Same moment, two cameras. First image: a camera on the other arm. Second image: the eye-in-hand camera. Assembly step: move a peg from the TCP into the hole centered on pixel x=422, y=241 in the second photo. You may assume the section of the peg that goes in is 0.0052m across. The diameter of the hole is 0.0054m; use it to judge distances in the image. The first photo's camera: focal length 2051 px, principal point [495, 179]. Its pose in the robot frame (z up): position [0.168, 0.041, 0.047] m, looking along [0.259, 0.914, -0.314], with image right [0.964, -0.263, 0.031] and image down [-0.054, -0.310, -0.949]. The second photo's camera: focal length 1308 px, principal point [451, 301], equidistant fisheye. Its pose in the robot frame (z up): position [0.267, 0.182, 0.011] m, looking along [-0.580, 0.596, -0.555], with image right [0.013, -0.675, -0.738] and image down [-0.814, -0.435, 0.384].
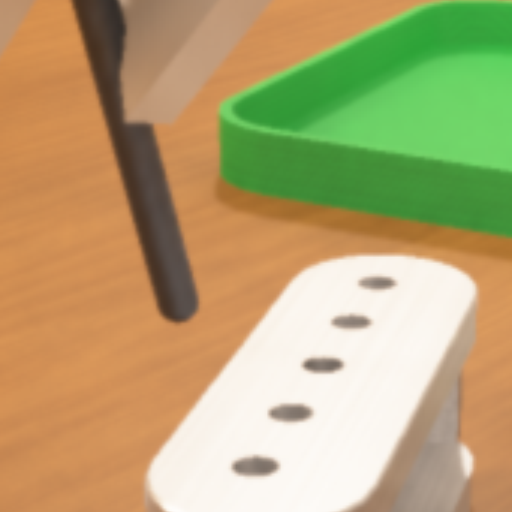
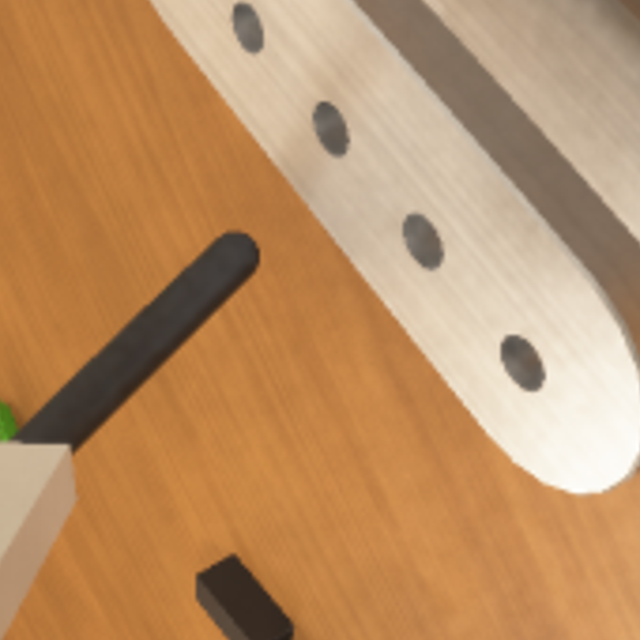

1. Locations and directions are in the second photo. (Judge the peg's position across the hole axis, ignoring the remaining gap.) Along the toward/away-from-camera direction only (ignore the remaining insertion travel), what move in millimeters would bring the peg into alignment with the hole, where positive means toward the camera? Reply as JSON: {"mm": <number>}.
{"mm": 24}
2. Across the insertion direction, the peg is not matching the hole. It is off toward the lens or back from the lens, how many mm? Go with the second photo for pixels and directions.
Back from the lens, 24 mm.
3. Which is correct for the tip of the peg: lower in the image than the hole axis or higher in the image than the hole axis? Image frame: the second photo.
Higher
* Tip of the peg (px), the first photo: [182, 318]
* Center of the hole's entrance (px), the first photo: [291, 412]
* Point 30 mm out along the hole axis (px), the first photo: [291, 163]
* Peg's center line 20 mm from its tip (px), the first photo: [145, 184]
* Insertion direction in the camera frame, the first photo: [-0.03, 0.95, 0.31]
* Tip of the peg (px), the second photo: [251, 241]
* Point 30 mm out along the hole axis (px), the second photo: [129, 383]
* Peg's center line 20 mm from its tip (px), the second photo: [117, 370]
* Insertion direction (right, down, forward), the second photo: [0.74, -0.38, 0.56]
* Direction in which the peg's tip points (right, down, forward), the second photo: [0.57, -0.64, 0.52]
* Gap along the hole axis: 3 mm
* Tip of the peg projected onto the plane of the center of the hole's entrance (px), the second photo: [276, 229]
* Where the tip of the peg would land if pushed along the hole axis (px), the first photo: [183, 342]
